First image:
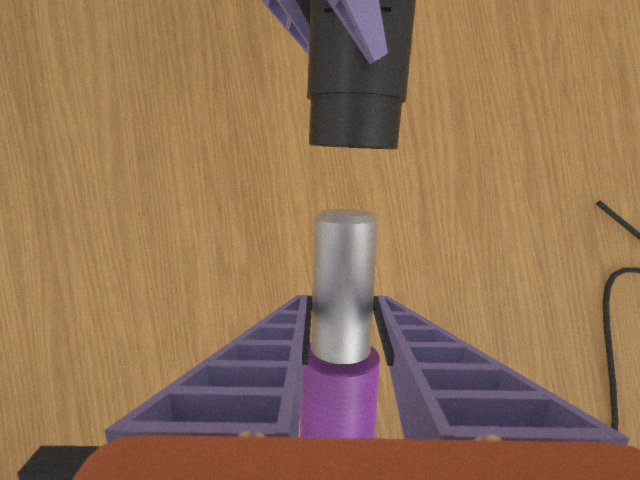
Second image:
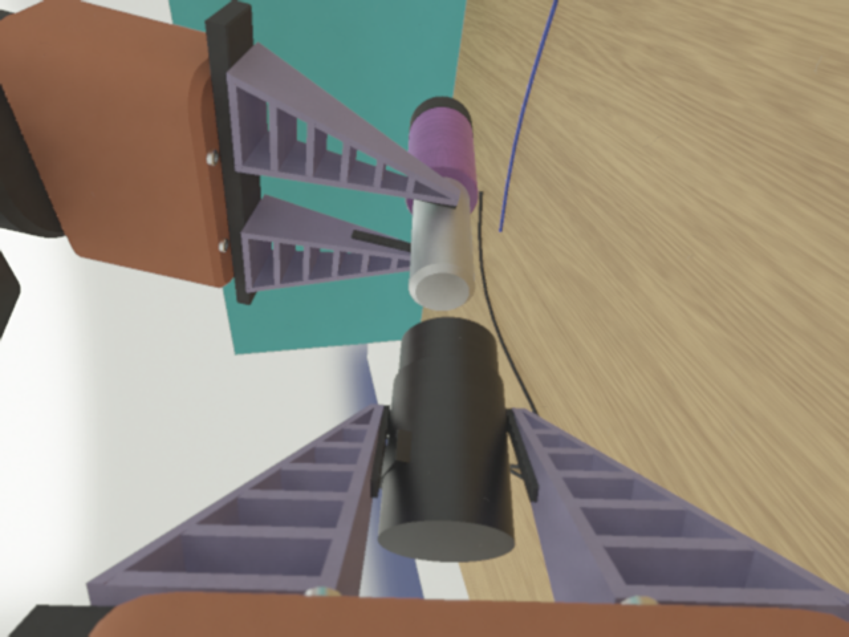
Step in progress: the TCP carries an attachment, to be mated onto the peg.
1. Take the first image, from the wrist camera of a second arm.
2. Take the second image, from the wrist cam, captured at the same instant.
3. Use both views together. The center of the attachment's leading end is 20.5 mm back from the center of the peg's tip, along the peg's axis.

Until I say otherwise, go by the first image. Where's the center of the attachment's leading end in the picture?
[352, 147]
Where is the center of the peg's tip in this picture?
[346, 212]
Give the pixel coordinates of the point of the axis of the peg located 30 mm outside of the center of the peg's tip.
[350, 114]
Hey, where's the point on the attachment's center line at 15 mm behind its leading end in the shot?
[356, 96]
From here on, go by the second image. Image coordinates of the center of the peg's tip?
[442, 292]
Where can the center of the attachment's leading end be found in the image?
[448, 347]
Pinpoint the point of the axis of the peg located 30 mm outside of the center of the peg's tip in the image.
[442, 370]
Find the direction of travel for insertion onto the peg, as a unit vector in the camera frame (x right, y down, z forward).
[0.02, -0.76, 0.65]
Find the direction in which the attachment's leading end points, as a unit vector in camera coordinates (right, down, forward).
[0.05, -0.77, 0.64]
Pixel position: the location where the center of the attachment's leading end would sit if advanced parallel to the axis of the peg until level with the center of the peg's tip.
[447, 296]
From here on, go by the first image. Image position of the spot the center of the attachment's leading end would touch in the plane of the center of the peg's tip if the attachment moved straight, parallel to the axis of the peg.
[350, 211]
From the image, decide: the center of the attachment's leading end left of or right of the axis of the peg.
right
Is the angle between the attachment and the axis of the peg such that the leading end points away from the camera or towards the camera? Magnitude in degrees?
1° away
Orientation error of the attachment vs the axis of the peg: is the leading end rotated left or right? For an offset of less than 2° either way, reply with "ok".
ok
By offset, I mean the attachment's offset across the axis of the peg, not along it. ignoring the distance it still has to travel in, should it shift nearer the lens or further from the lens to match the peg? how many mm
nearer the lens, 2.2 mm
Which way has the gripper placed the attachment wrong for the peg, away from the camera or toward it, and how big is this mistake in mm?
Away from the camera, 2.2 mm.
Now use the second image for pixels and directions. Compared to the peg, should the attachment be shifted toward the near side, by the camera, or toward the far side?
Toward the near side, 1.9 mm.
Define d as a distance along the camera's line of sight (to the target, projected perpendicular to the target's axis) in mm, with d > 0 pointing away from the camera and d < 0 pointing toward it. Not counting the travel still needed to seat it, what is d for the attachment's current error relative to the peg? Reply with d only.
1.9
